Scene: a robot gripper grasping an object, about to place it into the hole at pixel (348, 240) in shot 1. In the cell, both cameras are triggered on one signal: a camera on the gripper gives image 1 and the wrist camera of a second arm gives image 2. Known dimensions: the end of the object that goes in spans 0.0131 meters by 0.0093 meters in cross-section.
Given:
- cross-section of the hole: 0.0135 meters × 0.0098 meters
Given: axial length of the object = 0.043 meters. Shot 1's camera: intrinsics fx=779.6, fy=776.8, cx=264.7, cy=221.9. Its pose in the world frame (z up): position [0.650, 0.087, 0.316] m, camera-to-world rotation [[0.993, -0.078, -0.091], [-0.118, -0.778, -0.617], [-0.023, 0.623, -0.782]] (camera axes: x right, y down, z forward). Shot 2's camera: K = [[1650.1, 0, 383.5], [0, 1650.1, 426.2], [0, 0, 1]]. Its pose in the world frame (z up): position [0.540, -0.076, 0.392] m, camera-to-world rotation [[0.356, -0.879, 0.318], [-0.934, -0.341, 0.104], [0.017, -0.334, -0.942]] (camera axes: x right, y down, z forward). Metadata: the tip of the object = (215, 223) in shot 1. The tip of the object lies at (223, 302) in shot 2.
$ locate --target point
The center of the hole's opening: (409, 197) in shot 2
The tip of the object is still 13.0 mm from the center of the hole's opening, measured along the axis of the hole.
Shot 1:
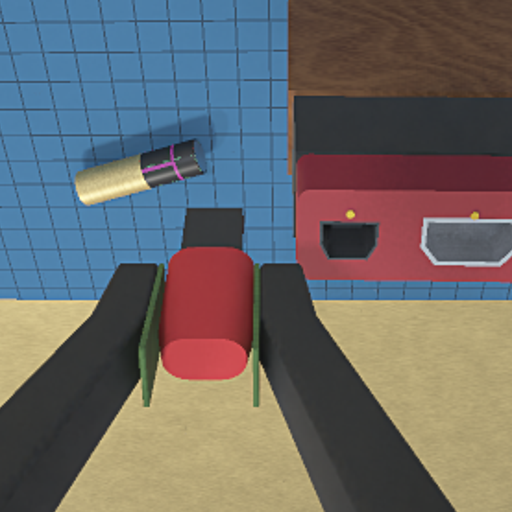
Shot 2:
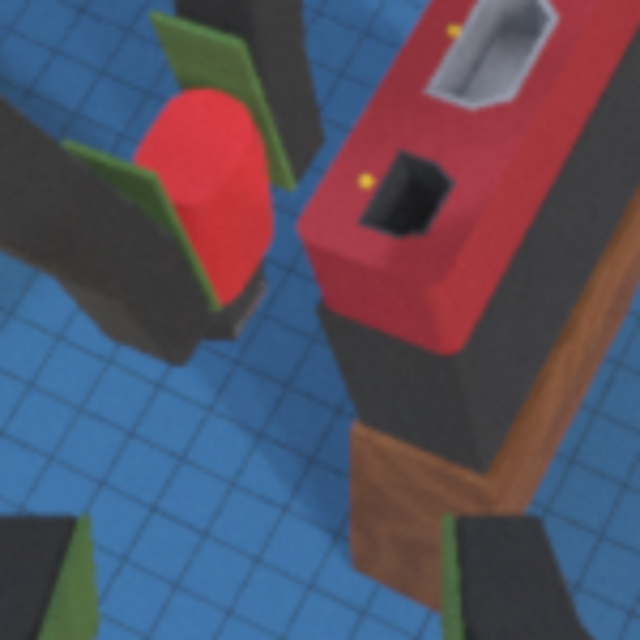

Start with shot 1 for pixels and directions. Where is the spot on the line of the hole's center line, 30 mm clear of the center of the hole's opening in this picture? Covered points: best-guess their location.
(358, 307)

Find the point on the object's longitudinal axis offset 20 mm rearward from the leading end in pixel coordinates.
(210, 280)

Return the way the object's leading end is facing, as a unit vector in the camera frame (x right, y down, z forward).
[0.00, -0.60, 0.80]

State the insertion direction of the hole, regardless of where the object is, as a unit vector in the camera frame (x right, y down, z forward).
[0.02, -0.46, 0.89]

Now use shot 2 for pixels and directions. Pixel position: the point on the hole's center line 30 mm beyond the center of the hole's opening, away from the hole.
(379, 81)

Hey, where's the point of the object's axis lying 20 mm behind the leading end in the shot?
(210, 236)

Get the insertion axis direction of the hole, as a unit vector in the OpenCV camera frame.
[0.15, 0.41, 0.90]

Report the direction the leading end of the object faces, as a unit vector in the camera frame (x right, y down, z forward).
[-0.01, 0.36, 0.93]

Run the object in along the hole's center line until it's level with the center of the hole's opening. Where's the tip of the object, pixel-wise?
(244, 343)

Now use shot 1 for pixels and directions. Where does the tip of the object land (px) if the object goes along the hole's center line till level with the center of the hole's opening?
(219, 198)

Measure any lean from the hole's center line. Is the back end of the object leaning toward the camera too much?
No

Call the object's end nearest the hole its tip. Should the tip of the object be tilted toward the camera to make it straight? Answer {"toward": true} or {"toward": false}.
{"toward": false}

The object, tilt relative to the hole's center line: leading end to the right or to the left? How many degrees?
1.2° left

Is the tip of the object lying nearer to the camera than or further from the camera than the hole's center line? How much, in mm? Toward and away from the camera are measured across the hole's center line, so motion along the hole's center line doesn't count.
12 mm nearer

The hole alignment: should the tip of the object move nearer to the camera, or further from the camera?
Further
